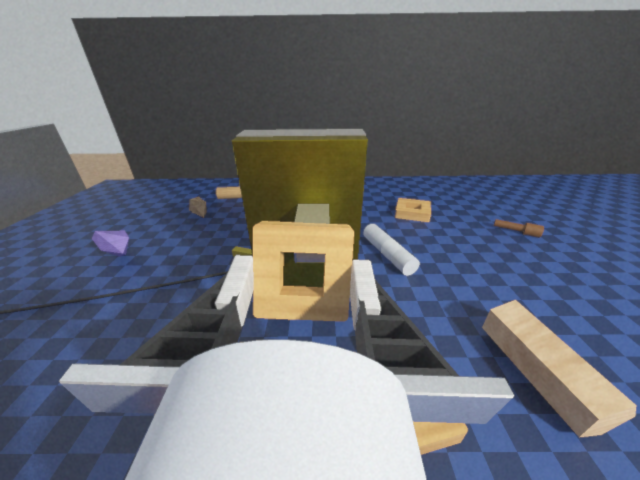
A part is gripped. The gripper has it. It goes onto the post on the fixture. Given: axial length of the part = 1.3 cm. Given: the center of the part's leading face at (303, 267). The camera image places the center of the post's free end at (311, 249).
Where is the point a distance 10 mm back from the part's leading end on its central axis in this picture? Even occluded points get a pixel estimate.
(302, 272)
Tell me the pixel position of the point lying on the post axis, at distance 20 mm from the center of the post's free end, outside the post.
(310, 271)
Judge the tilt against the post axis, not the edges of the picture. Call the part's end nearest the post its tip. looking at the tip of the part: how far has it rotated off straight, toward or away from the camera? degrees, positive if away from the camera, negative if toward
+21°
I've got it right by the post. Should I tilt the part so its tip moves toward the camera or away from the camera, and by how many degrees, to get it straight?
Tip toward the camera, 21°
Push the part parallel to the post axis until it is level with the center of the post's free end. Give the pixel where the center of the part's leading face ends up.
(305, 251)
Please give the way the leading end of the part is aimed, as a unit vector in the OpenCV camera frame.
[0.01, -0.19, 0.98]
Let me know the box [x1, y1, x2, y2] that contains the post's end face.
[295, 236, 327, 262]
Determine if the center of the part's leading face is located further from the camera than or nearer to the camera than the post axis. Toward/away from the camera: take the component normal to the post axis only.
Further
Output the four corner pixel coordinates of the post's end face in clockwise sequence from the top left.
(295, 236), (327, 236), (327, 262), (297, 262)
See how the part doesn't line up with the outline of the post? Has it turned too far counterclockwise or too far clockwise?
clockwise
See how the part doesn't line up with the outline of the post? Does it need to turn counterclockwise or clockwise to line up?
counterclockwise
